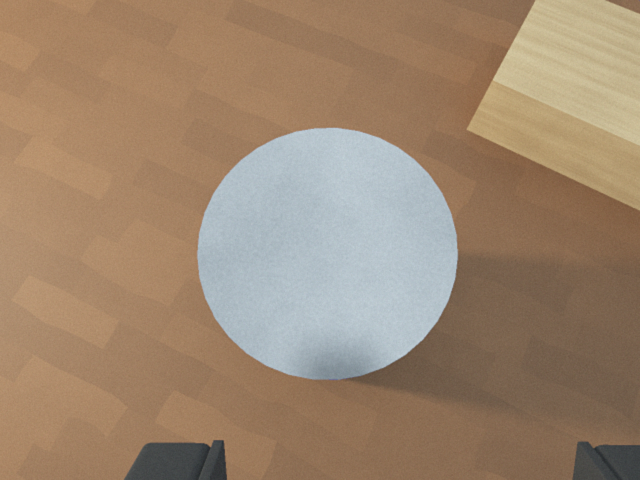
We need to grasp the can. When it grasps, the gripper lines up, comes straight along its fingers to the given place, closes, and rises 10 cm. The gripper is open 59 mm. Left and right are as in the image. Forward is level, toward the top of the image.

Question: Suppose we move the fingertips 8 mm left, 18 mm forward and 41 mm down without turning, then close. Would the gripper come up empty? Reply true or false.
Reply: true

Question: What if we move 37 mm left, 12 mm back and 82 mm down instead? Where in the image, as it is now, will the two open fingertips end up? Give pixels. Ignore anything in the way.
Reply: [171, 460] and [347, 461]

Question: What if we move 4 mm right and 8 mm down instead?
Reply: [257, 464] and [572, 466]
